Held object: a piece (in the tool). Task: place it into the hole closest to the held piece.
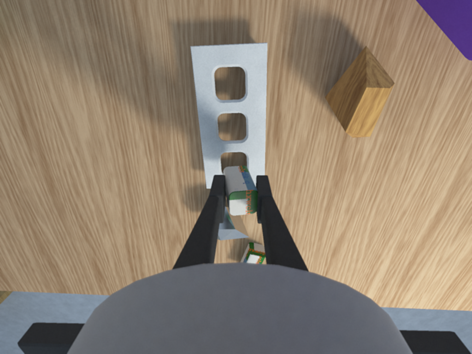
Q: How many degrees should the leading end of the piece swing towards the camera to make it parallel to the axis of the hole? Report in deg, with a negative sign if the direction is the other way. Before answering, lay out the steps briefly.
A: Leading end at [235, 176]
30 mm back along its center line: [243, 201]
If it were straight, that would be at [234, 200]
The difference has a component of 1.1 px farther from the camera
At about 1.42 px/mm, that's 1.1 / 1.42 = 0.8 mm
Its rear end leans asin(0.8 / 30) = 2° that way, so its leading end points closer to the camera
Answer: -2

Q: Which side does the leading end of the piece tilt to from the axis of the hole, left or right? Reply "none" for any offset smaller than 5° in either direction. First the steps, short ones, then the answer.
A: Leading end at [235, 176]
30 mm back along its center line: [243, 201]
If it were straight, that would be at [234, 200]
The difference has a component of 8.7 px right
At about 1.68 px/mm, that's 8.7 / 1.68 = 5.2 mm
Its rear end leans asin(5.2 / 30) = 10° that way, so its leading end points left
Answer: Left

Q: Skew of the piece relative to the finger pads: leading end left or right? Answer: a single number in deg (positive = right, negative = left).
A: -10

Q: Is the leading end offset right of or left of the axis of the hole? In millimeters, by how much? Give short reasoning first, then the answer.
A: Leading end at [235, 176], hole at [233, 165]
Gap along the axis ≈ 18.1 mm
Pushed straight in, it lands at [236, 166]
Its miss has a component of 2.6 px right
Scale that way ≈ 1.28 px/mm
Offset = 2.6 / 1.28 = 2.0 mm
Answer: 2.0 mm right

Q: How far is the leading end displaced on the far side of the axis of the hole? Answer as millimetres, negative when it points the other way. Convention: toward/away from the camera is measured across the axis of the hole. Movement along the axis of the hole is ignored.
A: 0.8

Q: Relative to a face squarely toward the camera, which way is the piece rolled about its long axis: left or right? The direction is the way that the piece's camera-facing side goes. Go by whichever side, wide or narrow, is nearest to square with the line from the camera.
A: Right

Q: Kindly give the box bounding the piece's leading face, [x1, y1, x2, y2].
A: [223, 165, 248, 188]

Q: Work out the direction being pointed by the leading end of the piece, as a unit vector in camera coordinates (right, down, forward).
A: [-0.15, -0.48, 0.86]

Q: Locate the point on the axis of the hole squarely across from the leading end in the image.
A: [233, 175]
